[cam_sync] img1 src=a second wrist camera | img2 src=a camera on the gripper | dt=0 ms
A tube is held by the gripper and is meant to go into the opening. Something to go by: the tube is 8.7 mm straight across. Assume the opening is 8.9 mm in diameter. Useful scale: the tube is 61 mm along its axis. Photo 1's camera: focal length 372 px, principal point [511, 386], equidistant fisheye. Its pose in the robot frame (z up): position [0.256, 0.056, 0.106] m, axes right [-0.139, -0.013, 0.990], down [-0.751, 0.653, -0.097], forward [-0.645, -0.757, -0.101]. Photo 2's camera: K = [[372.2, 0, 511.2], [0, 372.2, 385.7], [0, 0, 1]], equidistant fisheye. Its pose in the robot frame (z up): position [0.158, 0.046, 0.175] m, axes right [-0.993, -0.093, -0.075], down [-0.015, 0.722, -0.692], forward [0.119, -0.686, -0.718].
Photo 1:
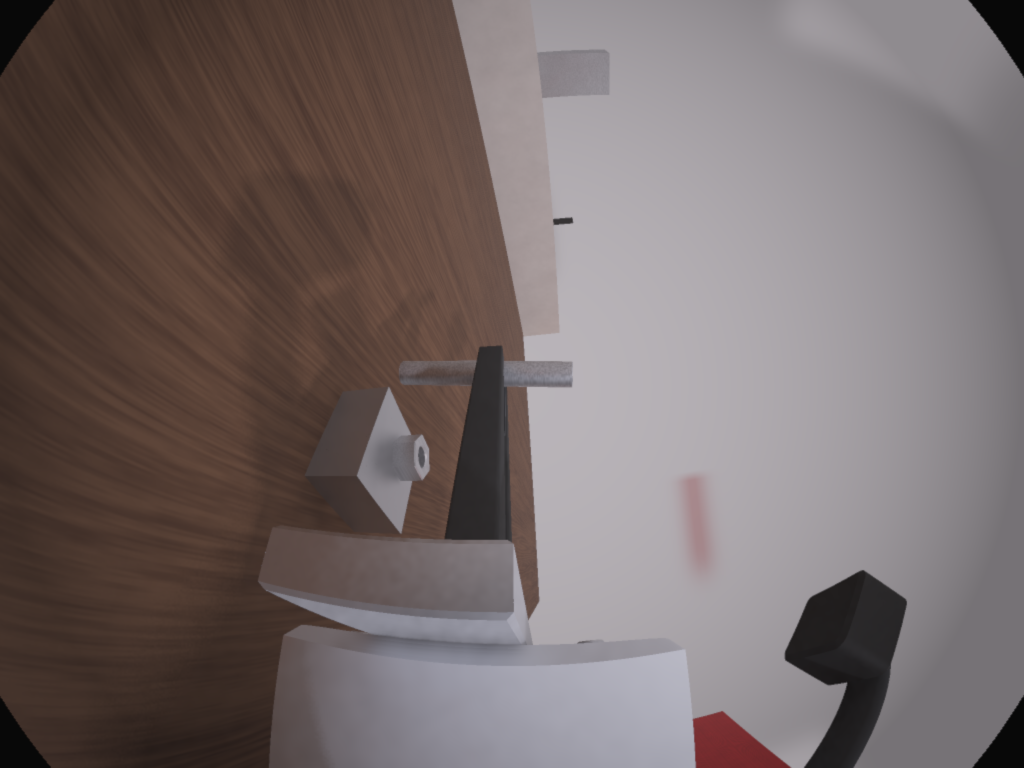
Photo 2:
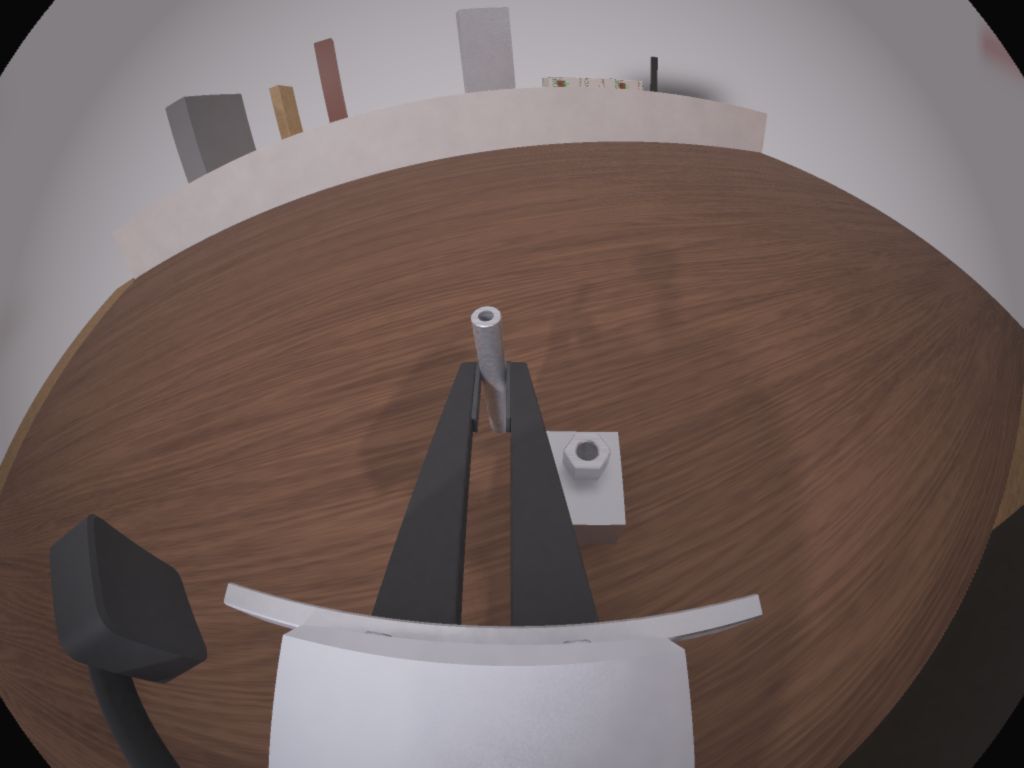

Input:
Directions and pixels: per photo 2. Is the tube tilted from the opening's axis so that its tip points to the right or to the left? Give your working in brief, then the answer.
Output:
Tip at [500, 424]
50 mm back along its center line: [489, 341]
If it were straight, that would be at [486, 327]
The difference has a component of 5.0 px to the right
At about 3.15 px/mm, that's 5.0 / 3.15 = 1.6 mm
Its back end leans asin(1.6 / 50) = 2° that way, so its tip points to the left
So: left
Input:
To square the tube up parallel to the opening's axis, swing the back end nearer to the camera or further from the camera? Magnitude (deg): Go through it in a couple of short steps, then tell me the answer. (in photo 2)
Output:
If it were straight, the tube would be seen about 39° from end-on
It's seen about 31° from end-on
Its back end leans 39 - 31 = 8° nearer to the camera, so its tip points further from the camera
So: further, 8 degrees
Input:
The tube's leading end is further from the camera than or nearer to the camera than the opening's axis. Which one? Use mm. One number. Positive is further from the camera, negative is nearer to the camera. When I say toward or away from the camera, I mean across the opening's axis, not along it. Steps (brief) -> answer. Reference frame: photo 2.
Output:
Photo 2: tip at [500, 424], opening at [587, 450]
Photo 1: tip at [404, 372], opening at [422, 457]
Let g be the gap along the axis, d the offset away from photo 2's camera, and s the offset to the right in photo 2
s ≈ -34.9 mm
In photo 2 it looks 5.3 mm out along the axis: 0.56 g + 0.81 d + 0.17 s = 5.3
In photo 1 it looks -5.4 mm out along the axis: 0.94 g + 0.21 d + 0.28 s = -5.4
Solving: g = 1.8 mm, d = 12.6 mm
So: 12.6
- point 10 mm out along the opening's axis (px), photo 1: [445, 455]
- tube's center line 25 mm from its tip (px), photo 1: [468, 373]
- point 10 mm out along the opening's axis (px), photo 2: [589, 435]
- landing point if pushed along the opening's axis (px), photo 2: [501, 426]
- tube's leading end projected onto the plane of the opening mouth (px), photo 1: [399, 373]
